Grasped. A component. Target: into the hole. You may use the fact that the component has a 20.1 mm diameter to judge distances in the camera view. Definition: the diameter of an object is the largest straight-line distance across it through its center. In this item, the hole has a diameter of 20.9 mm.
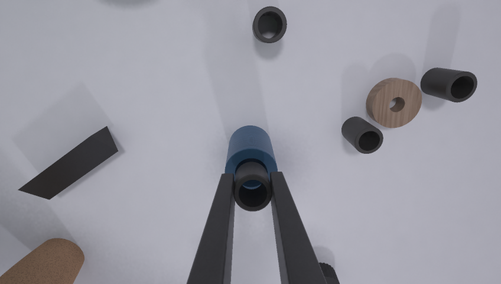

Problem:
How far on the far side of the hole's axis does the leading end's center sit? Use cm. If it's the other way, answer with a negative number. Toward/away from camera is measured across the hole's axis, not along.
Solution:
0.0
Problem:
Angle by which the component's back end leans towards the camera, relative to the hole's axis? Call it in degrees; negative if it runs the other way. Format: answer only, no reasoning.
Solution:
11.8
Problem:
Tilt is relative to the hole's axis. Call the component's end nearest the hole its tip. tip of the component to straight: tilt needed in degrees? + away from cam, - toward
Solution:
-11.8°
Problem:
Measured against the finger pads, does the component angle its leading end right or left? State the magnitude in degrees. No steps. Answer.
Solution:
left, 1.1°
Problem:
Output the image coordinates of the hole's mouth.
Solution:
(251, 173)
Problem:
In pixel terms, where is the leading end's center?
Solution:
(251, 177)
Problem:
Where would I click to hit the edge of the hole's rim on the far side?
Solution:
(251, 187)
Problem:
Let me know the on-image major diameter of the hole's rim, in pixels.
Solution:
32 px
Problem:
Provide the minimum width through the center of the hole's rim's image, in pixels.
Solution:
29 px
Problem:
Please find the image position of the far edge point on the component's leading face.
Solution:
(252, 193)
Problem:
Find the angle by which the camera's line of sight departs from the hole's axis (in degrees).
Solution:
28.0°
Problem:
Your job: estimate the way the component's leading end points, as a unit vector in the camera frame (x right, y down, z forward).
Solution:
[-0.03, -0.15, 0.99]
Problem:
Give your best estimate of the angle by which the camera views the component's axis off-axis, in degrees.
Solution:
17.3°
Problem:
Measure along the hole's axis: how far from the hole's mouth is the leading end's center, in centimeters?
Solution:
0.6 cm
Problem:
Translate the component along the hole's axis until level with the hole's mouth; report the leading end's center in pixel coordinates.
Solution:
(251, 173)
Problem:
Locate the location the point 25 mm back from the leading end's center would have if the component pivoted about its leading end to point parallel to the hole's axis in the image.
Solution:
(252, 201)
